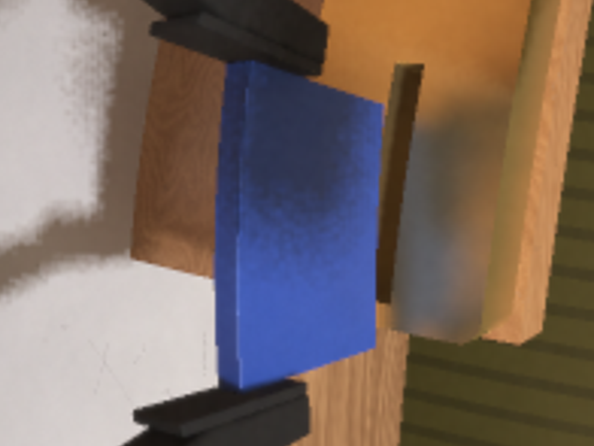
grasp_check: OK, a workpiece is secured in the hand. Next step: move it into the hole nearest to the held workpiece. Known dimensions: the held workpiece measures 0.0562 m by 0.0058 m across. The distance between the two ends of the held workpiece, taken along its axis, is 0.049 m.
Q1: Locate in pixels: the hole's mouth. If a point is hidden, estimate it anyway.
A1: (390,182)
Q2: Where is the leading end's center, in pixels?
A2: (367,226)
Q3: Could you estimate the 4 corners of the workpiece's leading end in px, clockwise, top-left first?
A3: (363,105), (384,105), (376,347), (355,345)
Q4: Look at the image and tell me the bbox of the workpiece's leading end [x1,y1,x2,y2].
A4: [355, 105, 384, 347]
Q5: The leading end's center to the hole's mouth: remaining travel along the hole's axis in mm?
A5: 7.7 mm
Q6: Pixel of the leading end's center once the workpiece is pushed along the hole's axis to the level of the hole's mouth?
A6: (382,226)
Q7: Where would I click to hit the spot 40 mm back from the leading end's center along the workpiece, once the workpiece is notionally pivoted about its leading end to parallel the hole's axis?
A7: (262,226)
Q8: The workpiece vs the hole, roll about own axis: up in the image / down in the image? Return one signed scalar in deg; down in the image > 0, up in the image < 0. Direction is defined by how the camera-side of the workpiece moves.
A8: -6
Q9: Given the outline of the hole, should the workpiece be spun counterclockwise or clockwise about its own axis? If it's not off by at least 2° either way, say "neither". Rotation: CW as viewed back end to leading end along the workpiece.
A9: Clockwise
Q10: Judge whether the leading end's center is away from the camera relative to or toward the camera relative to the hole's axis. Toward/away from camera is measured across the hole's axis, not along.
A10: Away
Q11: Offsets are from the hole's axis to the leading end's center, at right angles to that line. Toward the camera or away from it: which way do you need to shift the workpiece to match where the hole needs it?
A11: Toward
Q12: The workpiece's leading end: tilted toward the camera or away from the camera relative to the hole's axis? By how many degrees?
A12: Toward, 1°
